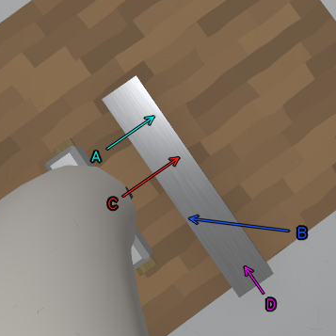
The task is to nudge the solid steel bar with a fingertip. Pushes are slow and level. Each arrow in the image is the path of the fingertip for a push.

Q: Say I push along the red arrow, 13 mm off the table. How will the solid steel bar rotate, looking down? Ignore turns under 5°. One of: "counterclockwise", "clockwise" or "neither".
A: clockwise
